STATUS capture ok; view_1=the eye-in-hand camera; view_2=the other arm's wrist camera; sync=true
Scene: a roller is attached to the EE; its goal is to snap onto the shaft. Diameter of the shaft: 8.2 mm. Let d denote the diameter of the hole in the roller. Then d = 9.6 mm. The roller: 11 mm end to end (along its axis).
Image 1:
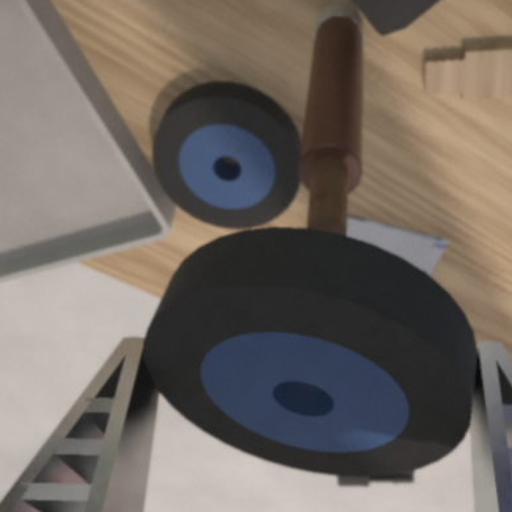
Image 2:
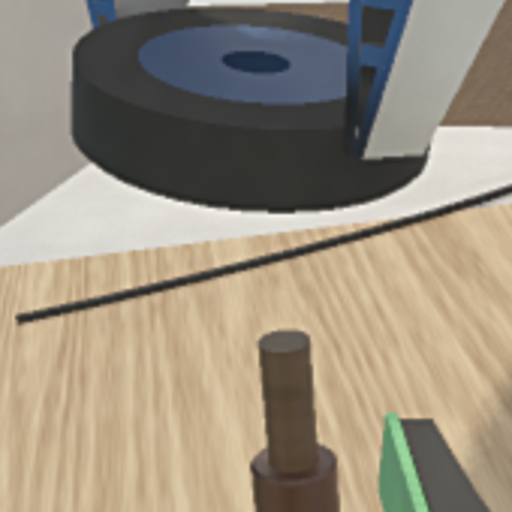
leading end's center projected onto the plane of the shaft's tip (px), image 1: (326, 219)
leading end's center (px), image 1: (318, 341)
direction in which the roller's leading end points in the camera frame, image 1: [0.21, -0.80, 0.56]
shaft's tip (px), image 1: (326, 233)

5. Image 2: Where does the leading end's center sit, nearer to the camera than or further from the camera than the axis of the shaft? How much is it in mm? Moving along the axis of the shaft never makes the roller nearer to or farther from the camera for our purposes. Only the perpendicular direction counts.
nearer, 1.9 mm
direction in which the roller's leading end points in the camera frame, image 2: [-0.05, 0.82, 0.56]
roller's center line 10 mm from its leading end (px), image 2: (255, 71)
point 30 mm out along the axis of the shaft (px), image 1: (319, 345)
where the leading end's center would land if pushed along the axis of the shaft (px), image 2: (266, 347)
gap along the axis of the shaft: 32.3 mm
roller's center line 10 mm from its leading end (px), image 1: (305, 392)

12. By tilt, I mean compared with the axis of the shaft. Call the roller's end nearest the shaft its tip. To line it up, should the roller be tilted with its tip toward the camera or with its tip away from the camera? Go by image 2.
Tilt it 4.4° with its tip toward the camera.

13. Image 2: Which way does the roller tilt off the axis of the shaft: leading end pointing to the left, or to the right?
left

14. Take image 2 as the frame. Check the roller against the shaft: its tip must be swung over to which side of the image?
Right
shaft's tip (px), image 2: (284, 340)
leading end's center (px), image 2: (248, 141)
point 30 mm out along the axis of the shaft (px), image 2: (269, 150)
